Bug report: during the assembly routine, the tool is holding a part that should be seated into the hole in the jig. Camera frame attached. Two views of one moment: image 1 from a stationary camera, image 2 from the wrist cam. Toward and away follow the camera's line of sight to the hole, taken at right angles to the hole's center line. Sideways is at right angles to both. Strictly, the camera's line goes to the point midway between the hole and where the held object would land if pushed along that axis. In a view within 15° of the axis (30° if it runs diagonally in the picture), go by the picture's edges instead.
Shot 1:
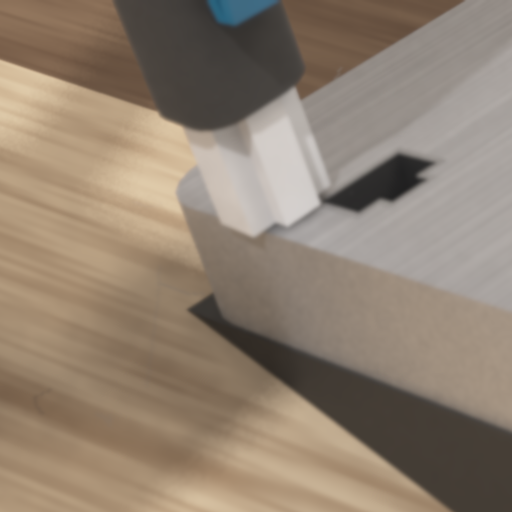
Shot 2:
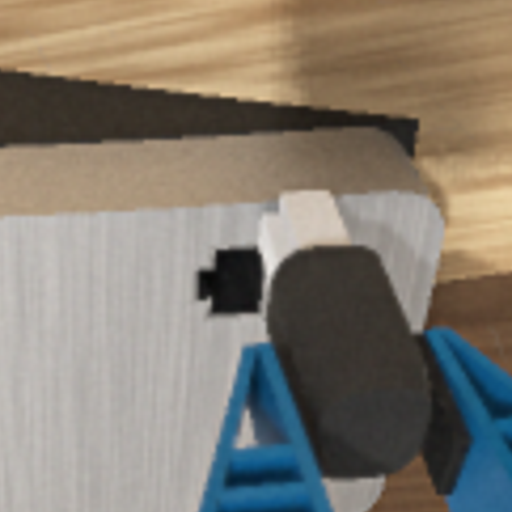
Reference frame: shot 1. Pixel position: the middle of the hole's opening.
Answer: (379, 182)
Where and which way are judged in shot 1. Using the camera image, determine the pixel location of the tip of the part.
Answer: (276, 205)
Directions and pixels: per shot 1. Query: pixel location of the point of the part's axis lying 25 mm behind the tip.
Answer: (203, 14)
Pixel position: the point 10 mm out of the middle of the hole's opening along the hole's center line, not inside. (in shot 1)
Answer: (353, 105)
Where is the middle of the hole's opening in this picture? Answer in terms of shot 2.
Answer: (238, 281)
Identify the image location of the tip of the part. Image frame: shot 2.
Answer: (299, 226)
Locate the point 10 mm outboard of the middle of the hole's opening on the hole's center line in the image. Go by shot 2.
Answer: (252, 329)
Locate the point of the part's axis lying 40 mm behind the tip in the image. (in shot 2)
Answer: (371, 434)
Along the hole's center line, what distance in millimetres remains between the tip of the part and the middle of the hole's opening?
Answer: 0.5 mm
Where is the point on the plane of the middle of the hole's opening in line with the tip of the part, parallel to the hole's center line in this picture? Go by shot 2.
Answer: (298, 224)
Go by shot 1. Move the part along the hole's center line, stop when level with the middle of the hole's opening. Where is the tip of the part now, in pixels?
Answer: (278, 209)
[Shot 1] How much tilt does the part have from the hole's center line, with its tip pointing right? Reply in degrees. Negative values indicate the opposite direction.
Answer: 1
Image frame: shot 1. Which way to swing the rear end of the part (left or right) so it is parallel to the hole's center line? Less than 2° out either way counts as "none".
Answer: none
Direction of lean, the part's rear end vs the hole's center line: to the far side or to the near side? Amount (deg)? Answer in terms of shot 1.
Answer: near side, 3°
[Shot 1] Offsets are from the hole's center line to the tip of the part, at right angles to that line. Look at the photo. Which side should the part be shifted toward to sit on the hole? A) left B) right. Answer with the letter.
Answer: B
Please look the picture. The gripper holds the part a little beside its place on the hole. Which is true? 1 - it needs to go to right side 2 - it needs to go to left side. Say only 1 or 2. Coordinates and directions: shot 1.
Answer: 1
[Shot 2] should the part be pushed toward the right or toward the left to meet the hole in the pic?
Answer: toward the left
